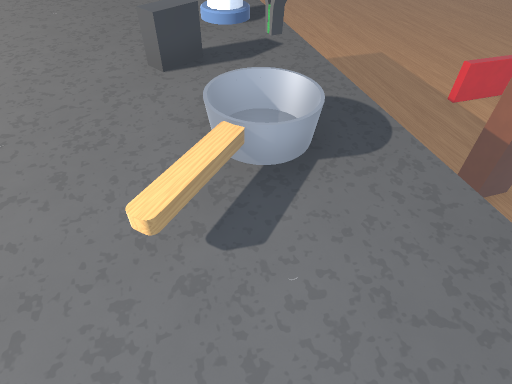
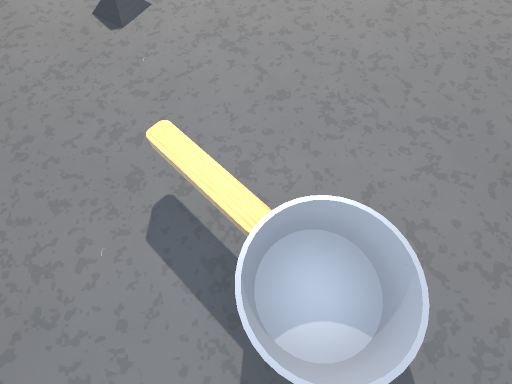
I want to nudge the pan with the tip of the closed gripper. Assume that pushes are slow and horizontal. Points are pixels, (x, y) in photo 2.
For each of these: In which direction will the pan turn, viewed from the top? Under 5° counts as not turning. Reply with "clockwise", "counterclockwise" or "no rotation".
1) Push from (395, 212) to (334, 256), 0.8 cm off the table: no rotation
